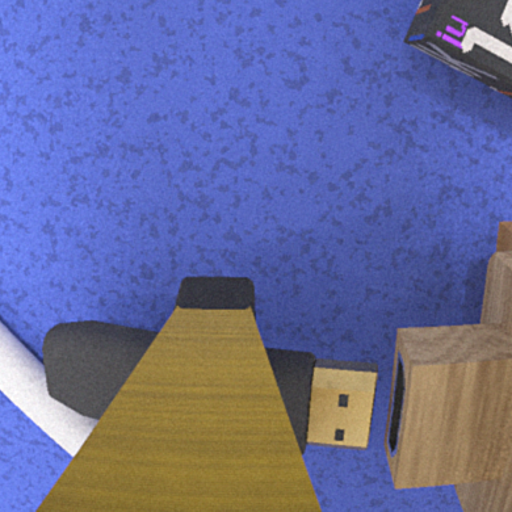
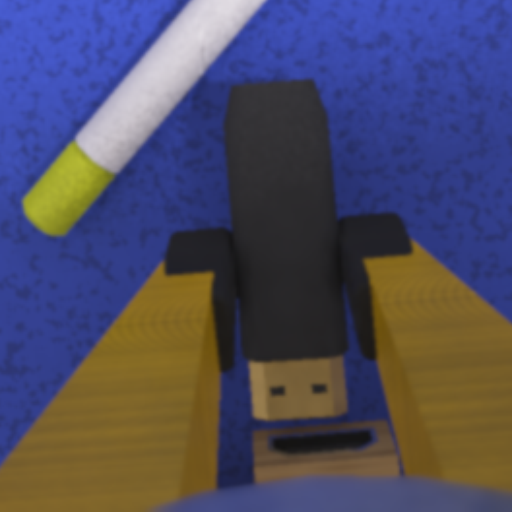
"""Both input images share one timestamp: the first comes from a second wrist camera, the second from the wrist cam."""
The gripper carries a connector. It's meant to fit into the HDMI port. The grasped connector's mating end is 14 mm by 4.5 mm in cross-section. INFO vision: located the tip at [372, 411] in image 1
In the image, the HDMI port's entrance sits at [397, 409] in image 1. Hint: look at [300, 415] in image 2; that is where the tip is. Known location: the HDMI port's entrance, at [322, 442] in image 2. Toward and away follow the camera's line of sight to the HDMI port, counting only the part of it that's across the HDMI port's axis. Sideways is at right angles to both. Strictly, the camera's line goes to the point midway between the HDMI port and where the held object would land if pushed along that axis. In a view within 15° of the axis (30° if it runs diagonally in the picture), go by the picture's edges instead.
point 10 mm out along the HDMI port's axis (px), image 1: [323, 411]
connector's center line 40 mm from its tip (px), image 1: [110, 373]
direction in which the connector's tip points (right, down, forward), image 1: [0.97, 0.05, -0.22]
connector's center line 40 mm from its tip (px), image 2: [277, 146]
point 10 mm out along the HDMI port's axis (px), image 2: [315, 376]
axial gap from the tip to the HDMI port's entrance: 0.0026 m
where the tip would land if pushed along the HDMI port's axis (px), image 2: [302, 431]
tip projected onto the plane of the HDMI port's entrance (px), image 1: [390, 411]
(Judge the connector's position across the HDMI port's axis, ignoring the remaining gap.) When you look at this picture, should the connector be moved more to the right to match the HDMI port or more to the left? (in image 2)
right
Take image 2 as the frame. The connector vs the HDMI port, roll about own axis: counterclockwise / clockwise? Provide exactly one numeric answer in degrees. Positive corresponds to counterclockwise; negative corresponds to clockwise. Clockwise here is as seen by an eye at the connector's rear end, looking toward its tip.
-1
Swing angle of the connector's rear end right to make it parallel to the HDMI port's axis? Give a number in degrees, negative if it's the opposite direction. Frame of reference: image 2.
-1
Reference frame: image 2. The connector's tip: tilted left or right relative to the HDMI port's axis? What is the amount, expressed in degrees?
left, 1°
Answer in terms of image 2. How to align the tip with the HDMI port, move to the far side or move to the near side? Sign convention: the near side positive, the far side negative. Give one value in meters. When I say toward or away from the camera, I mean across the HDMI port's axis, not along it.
0.0036
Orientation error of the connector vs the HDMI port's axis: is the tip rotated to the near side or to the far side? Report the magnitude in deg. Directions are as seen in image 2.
near side, 10°
